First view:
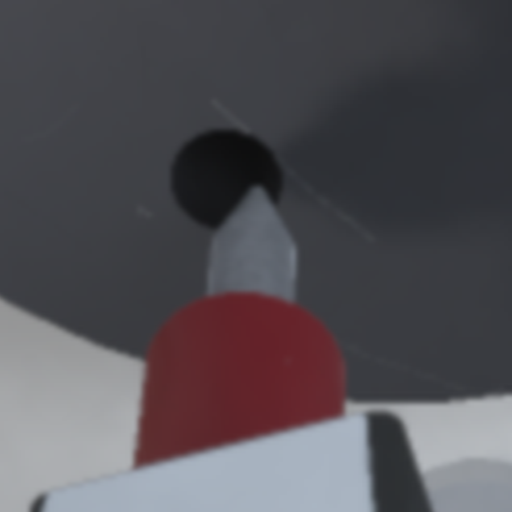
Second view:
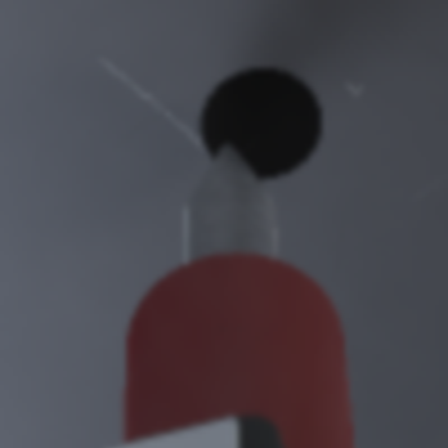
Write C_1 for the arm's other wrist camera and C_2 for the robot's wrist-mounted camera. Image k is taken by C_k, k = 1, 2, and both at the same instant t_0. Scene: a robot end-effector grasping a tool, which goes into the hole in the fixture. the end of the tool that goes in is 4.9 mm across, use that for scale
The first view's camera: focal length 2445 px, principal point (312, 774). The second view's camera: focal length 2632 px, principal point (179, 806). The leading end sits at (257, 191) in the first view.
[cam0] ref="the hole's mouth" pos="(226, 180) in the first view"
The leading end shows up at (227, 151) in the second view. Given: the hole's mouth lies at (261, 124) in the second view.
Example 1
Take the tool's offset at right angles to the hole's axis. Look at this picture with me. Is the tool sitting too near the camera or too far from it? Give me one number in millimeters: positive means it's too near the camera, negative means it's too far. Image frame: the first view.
+1 mm
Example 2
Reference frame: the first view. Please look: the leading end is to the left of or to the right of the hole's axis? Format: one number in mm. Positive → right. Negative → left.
2
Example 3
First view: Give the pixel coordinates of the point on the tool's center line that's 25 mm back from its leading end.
(242, 422)
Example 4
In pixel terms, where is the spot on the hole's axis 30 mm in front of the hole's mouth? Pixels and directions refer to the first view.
(202, 458)
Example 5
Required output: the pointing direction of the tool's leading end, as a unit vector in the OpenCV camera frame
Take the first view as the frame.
[0.01, -0.67, 0.75]
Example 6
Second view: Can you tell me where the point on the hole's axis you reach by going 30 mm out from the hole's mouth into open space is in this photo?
(279, 417)
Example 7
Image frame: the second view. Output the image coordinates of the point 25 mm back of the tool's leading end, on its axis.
(236, 395)
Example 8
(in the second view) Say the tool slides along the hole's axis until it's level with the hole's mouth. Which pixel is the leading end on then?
(226, 132)
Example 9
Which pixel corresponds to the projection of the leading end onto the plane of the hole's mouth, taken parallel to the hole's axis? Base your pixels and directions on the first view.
(258, 173)
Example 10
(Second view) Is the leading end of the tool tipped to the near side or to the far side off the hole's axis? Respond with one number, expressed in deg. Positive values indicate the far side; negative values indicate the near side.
0
